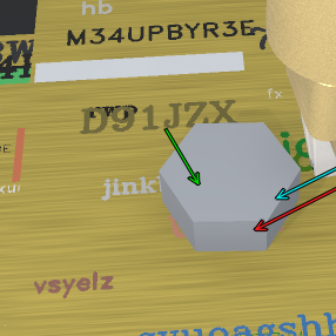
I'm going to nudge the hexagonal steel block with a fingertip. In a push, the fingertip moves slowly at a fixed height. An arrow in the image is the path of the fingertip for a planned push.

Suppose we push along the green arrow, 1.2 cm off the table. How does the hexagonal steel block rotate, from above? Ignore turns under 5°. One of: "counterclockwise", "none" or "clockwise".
counterclockwise
